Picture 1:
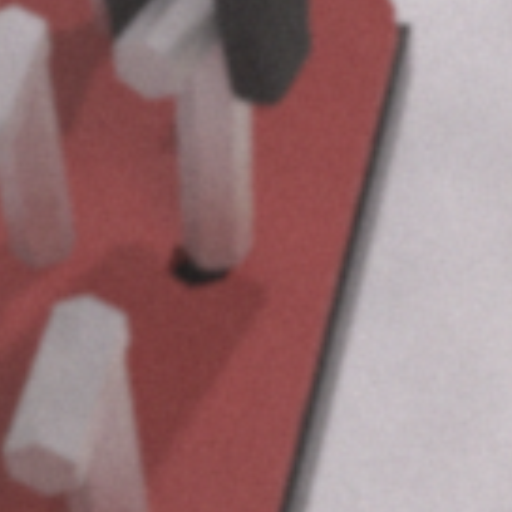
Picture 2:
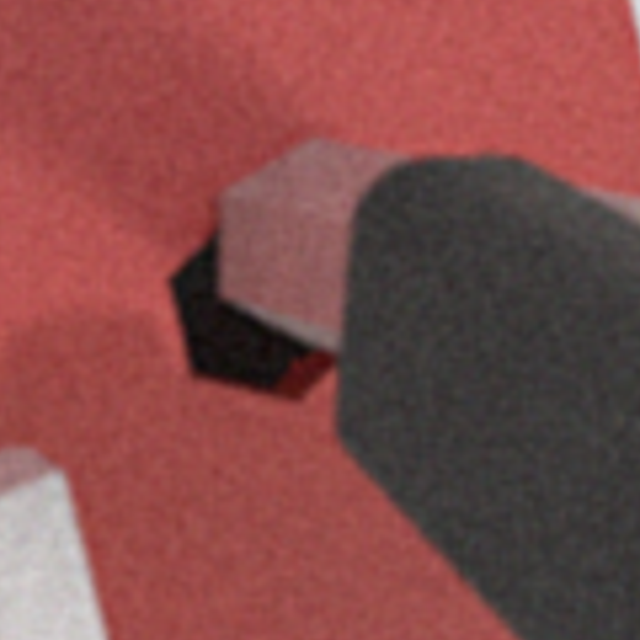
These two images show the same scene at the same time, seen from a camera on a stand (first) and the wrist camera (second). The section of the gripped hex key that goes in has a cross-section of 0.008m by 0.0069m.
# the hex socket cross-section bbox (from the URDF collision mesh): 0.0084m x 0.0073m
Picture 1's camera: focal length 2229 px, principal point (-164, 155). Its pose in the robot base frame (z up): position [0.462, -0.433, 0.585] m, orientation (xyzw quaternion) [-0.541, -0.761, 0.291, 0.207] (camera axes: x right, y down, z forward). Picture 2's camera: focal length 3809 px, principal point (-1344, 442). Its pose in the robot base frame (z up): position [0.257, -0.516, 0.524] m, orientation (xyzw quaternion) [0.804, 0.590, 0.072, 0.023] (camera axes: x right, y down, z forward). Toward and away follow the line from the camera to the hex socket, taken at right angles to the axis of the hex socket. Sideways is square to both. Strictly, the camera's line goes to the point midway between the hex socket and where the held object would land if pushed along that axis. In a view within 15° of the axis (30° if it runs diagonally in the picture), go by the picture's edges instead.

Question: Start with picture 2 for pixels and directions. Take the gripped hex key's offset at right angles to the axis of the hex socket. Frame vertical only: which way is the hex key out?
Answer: Toward the top
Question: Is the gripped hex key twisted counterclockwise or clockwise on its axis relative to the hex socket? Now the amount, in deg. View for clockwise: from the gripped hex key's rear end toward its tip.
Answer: Clockwise, 14°
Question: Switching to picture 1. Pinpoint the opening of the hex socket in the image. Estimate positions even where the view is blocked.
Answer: (199, 262)
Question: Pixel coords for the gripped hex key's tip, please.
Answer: (217, 249)
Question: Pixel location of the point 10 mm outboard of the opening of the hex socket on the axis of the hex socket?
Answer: (192, 204)
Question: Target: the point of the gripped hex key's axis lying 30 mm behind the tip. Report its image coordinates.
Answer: (211, 60)
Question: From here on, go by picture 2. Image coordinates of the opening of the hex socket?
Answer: (271, 303)
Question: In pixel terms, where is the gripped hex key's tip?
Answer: (307, 239)
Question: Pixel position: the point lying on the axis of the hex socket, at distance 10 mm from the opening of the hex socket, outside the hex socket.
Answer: (356, 342)
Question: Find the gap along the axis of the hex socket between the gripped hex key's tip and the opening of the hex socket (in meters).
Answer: 0.0003 m
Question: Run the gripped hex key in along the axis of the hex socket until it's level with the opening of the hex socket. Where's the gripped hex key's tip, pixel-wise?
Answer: (304, 238)
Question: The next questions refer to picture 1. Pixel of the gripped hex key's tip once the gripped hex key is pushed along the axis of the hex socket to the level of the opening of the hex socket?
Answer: (218, 251)
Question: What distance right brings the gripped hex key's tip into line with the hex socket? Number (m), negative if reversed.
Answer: -0.0023
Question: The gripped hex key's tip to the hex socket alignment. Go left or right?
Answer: Left
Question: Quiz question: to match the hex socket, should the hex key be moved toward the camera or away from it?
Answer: Toward it
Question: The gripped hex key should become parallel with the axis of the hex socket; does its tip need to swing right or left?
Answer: Right
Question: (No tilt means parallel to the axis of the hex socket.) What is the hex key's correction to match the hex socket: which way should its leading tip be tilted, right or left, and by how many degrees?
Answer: Right, 3 degrees
